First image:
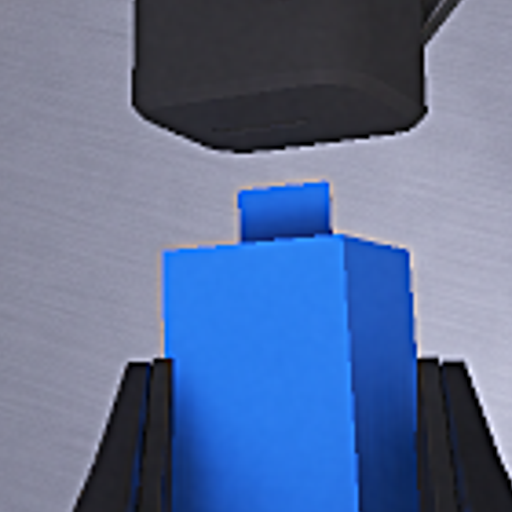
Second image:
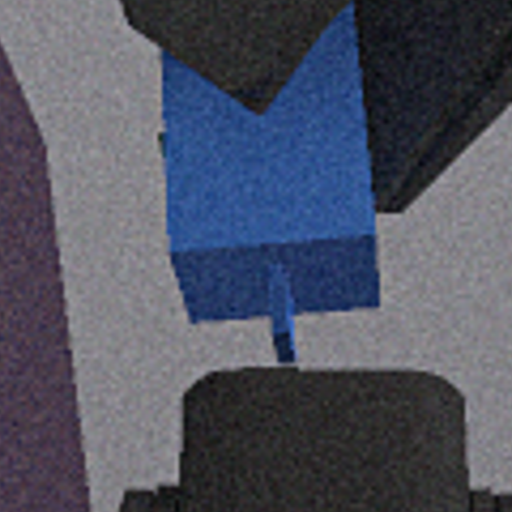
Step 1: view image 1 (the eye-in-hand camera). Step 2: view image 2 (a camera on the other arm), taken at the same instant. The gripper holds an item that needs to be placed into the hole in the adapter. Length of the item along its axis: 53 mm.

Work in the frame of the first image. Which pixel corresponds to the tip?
(285, 186)
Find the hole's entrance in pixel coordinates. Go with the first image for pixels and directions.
(263, 126)
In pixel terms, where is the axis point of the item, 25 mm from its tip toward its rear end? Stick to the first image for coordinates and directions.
(299, 478)
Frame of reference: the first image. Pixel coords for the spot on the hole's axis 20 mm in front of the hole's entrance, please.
(265, 350)
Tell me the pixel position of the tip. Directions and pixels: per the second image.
(283, 349)
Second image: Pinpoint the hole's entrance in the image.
(312, 418)
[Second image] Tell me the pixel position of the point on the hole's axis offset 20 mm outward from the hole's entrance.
(312, 186)
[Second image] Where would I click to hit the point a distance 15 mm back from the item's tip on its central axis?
(271, 178)
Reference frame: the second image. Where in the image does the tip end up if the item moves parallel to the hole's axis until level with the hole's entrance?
(283, 414)
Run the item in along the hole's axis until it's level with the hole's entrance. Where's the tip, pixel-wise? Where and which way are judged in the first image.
(284, 130)
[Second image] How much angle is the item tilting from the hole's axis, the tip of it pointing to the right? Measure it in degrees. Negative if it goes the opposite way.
4
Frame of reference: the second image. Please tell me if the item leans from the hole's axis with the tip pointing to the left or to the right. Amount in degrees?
right, 4 deg
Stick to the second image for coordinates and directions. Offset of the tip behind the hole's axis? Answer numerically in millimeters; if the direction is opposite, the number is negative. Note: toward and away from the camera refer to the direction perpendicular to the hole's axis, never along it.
-1.1
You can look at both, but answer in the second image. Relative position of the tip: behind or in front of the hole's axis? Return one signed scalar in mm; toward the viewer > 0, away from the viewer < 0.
1.1
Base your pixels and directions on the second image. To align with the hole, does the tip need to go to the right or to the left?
right
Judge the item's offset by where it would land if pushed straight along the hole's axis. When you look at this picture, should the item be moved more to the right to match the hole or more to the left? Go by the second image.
right
